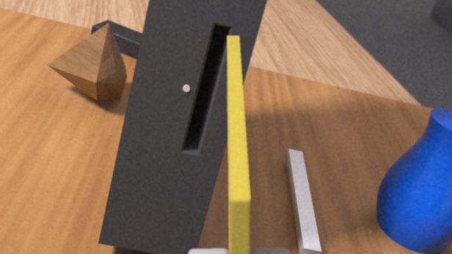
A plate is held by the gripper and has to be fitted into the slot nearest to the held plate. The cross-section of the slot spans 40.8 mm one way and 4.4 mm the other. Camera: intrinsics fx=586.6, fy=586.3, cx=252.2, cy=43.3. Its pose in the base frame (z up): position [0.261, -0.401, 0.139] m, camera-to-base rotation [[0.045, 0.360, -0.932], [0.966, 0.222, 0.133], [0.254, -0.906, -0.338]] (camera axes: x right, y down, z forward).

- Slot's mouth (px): (205, 92)
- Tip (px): (233, 103)
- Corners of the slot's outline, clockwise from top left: (215, 25), (230, 28), (197, 153), (183, 150)
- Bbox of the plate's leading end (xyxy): [227, 35, 239, 165]
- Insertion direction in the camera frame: [-0.05, -0.36, 0.93]
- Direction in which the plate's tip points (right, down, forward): [-0.05, -0.36, 0.93]
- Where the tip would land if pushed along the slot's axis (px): (232, 90)

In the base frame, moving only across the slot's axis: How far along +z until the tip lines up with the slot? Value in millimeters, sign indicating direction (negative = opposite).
-2.3

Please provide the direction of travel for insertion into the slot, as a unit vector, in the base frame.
[-1.00, 0.00, 0.00]

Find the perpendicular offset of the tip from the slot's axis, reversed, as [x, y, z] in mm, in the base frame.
[0.0, -7.4, -2.3]

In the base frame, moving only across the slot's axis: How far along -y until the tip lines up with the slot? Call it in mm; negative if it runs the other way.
+7.4

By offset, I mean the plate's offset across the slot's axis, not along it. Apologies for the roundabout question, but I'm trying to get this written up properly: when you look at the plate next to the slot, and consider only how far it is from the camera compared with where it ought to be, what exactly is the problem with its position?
It's too close to the camera

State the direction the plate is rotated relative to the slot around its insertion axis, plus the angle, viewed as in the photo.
counterclockwise, 14°

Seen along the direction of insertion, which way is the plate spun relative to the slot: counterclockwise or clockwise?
It's spun counterclockwise.

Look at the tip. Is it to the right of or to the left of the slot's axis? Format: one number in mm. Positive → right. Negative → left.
+7.7

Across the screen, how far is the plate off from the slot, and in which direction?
7.7 mm to the right
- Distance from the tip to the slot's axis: 7.7 mm
